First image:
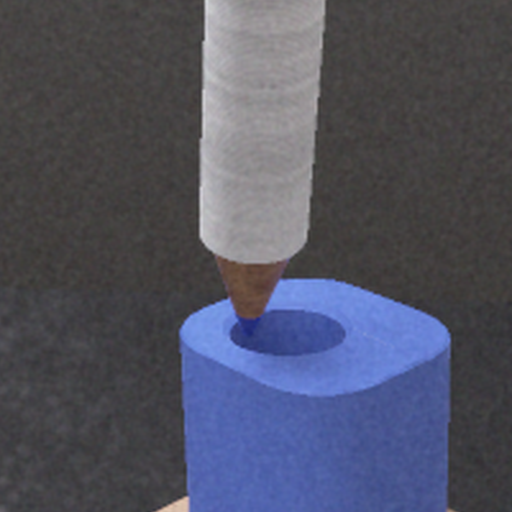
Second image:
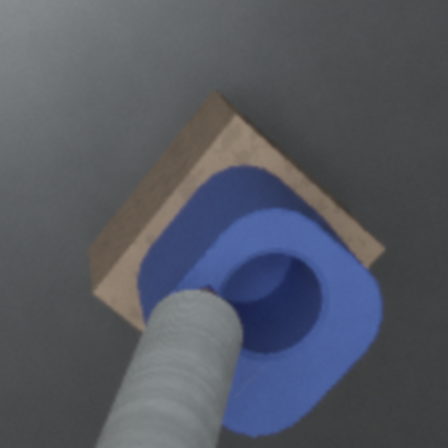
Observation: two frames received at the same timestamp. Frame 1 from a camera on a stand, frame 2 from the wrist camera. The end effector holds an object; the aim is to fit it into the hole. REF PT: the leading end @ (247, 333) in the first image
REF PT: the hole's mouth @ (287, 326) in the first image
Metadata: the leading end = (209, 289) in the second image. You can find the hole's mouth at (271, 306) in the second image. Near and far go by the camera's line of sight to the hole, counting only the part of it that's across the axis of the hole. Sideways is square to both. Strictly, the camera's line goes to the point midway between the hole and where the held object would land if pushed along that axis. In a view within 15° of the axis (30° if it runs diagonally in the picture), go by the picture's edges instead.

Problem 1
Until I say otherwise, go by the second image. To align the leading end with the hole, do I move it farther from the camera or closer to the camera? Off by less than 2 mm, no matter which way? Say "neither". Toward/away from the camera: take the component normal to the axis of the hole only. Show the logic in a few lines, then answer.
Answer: The second image: leading end at (209, 289), hole at (271, 306)
The first image: leading end at (247, 333), hole at (287, 326)
Let g be the gap along the axis, d the offset away from the second image's camera, and s the offset to the right in the second image
s ≈ -9.1 mm
In the second image it looks -8.6 mm out along the axis: 0.35 g + 0.94 d + 0.05 s = -8.6
In the first image it looks -1.1 mm out along the axis: 0.9 g + 0.15 d + 0.4 s = -1.1
Solving: g = 4.5 mm, d = -10.4 mm
Answer: Farther
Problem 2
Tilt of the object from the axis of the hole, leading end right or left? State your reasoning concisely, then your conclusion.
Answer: Leading end at (209, 289)
50 mm back along its center line: (167, 416)
If it were straight, that would be at (248, 389)
The difference has a component of 85.9 px left
At about 6.7 px/mm, that's 85.9 / 6.7 = 12.8 mm
Its tail end leans asin(12.8 / 50) = 15° that way, so its leading end points right
Answer: Right
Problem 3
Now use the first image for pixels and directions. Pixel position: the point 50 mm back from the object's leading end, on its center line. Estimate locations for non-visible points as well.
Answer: (261, 68)
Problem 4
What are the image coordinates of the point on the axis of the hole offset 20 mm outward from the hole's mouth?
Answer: (284, 218)
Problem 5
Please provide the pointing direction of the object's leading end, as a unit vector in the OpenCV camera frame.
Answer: [0.04, 0.83, 0.56]
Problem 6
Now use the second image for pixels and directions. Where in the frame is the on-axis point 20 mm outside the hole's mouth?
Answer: (290, 341)
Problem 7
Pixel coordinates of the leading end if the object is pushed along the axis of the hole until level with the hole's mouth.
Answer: (206, 282)
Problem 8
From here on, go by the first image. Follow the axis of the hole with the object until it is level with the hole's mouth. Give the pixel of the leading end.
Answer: (248, 359)
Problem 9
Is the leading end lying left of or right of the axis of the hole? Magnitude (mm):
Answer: Left, 6.6 mm
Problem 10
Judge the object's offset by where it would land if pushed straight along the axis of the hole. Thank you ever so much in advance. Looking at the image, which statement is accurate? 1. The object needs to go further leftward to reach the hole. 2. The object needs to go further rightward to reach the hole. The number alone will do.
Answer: 2
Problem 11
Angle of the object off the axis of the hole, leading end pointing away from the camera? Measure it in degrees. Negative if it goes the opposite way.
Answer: 14
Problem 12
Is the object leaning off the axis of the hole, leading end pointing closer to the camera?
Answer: No
